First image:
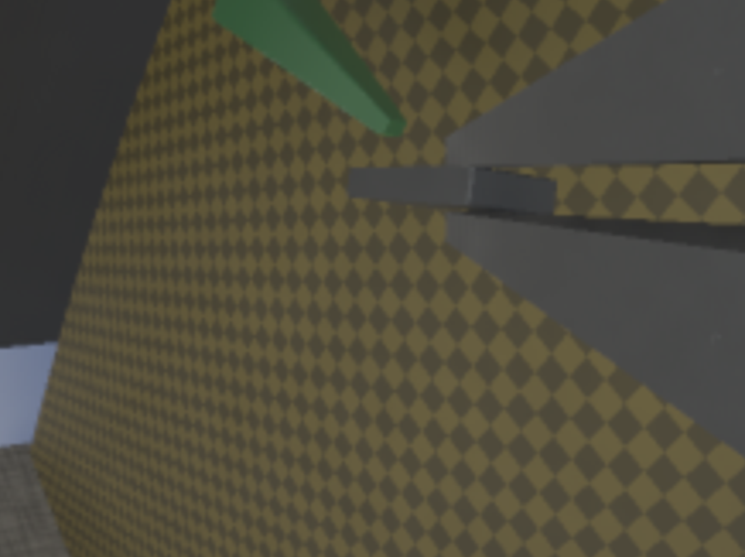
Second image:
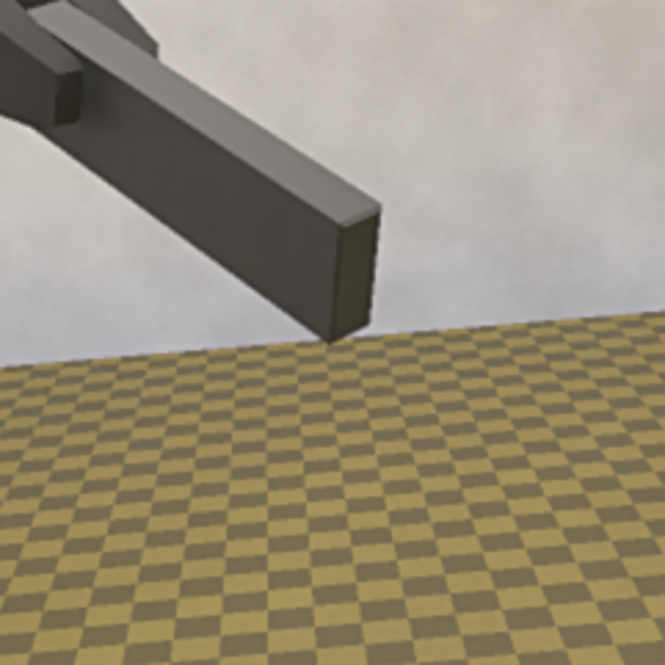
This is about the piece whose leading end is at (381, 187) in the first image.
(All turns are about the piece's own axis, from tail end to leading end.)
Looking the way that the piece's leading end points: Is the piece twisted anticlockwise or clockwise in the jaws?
Clockwise
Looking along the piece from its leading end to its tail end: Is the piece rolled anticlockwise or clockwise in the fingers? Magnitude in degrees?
Anticlockwise, 9°
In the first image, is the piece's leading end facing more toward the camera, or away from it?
Away
